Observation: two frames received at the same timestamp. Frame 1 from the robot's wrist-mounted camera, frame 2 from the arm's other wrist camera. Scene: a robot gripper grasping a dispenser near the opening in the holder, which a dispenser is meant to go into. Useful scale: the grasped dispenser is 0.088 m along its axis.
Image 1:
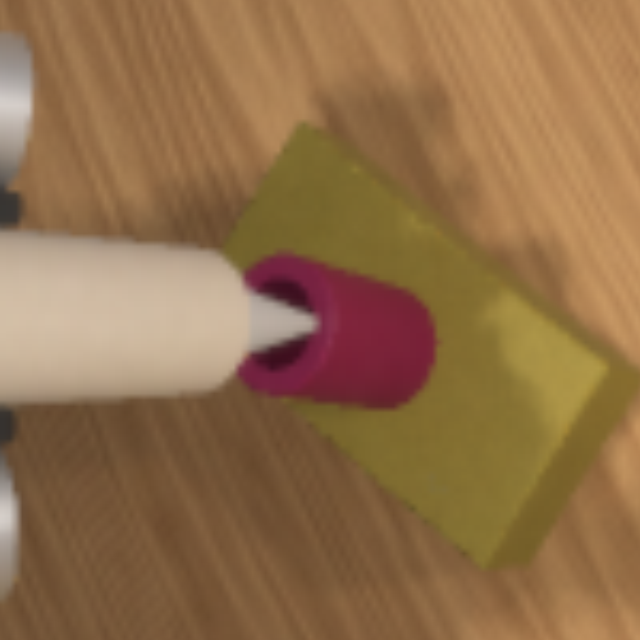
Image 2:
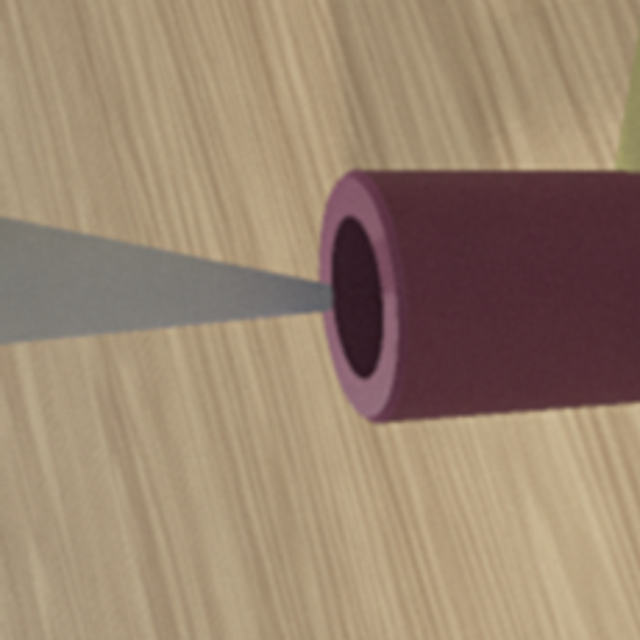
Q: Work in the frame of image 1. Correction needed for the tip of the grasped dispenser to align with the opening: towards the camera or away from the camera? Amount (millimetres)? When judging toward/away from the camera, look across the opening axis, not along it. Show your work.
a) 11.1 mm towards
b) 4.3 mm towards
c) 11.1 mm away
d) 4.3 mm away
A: Image 1: tip at (310, 323), opening at (276, 323)
Image 2: tip at (327, 297), opening at (356, 297)
Let g be the gap along the axis, d the offset away from image 1's camera, and s the offset downward in image 1
s ≈ -0.7 mm
In image 1 it looks -3.5 mm out along the axis: 0.54 g + 0.84 d = -3.5
In image 2 it looks 1.4 mm out along the axis: 0.96 g - 0.27 d - 0.05 s = 1.4
Solving: g = 0.2 mm, d = -4.3 mm
Answer: d
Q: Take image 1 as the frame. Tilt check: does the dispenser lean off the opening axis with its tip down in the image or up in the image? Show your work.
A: Tip at (310, 323)
30 mm back along its center line: (132, 319)
If it were straight, that would be at (134, 283)
The difference has a component of 36.6 px down in the image
At about 12.75 px/mm, that's 36.6 / 12.75 = 2.9 mm
Its rear end leans asin(2.9 / 30) = 6° that way, so its tip points up in the image
Answer: up
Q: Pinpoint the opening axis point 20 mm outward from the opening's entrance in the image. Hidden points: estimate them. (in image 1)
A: (164, 298)
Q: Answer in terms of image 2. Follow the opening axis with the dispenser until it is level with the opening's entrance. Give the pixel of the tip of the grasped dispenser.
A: (332, 297)
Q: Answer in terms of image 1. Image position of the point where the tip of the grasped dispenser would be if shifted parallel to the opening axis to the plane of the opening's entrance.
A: (311, 324)
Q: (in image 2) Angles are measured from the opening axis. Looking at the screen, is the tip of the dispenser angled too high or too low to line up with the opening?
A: Too low
